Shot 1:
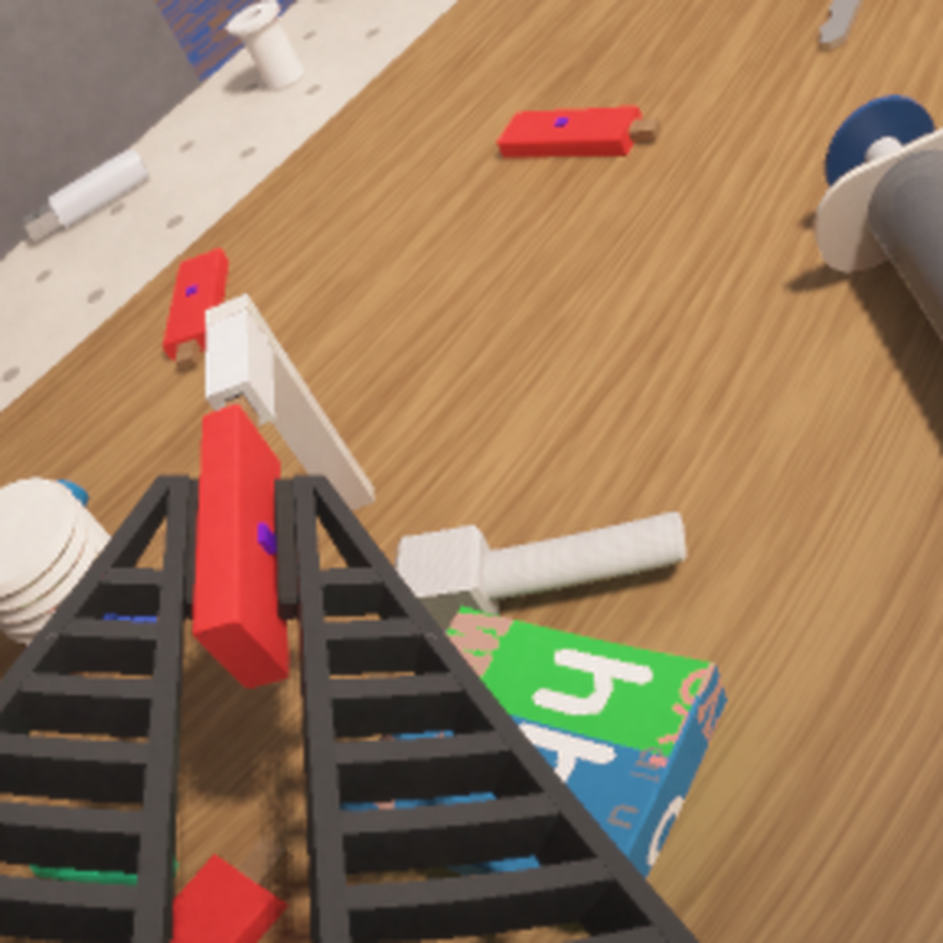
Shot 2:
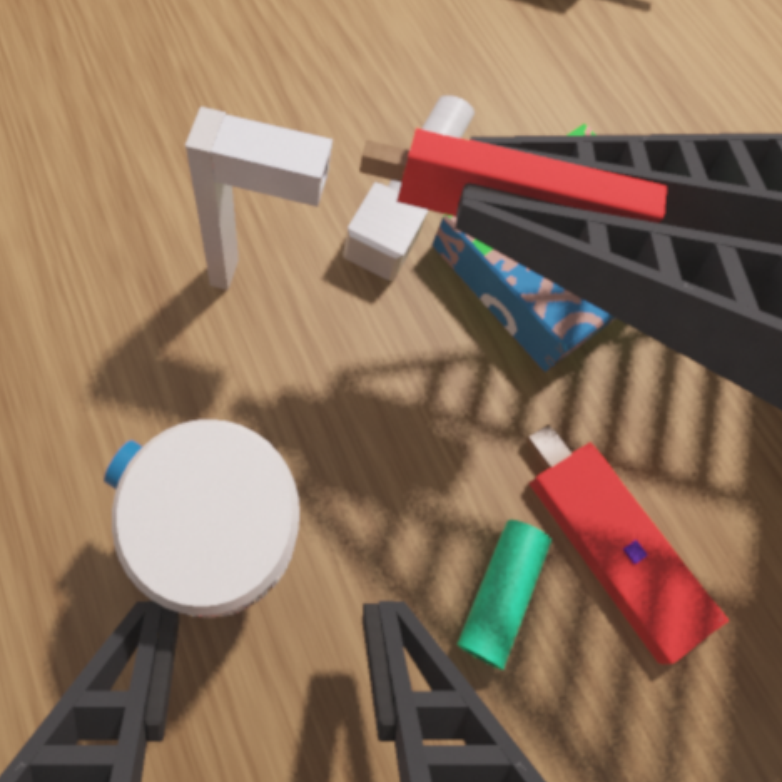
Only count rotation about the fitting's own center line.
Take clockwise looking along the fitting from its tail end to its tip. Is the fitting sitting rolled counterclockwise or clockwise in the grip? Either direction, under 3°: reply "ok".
Counterclockwise
